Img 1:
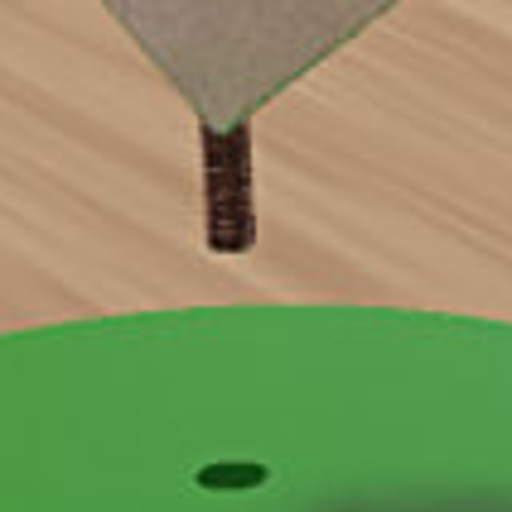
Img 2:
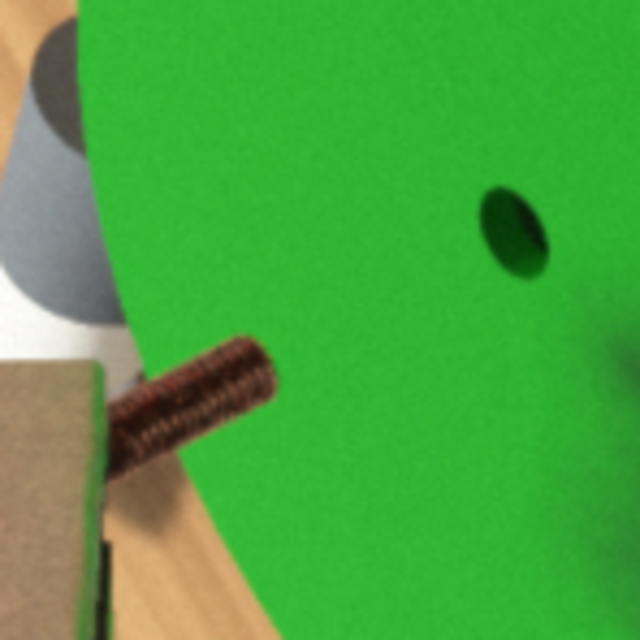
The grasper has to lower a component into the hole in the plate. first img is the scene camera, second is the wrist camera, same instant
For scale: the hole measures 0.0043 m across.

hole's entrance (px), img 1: (232, 475)
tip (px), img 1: (230, 245)
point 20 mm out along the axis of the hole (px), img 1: (217, 160)
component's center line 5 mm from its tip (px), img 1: (226, 165)
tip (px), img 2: (256, 366)
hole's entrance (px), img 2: (513, 233)
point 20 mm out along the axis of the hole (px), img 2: (144, 426)
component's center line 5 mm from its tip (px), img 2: (157, 418)
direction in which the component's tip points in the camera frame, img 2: [0.76, -0.40, 0.52]
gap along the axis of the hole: 14.6 mm
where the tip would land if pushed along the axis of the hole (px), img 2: (520, 229)
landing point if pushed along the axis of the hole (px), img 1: (241, 473)
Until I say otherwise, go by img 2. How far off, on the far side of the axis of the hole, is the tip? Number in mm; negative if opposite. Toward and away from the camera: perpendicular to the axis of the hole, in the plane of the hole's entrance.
-0.6
